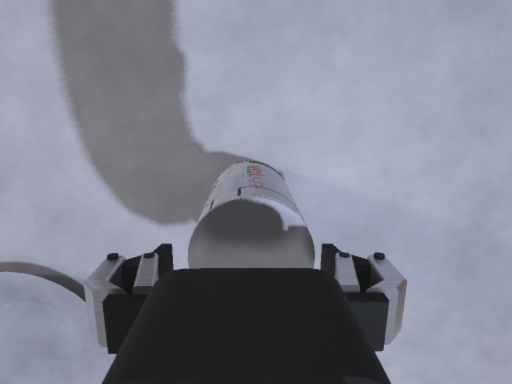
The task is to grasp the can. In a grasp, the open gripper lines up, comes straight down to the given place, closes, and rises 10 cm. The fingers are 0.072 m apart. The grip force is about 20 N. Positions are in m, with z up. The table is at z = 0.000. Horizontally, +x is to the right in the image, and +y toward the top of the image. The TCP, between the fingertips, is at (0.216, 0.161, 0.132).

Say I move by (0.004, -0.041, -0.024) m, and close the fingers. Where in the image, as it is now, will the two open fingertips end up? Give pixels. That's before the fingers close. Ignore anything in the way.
(193, 309) and (315, 309)

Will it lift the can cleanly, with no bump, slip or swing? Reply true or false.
false
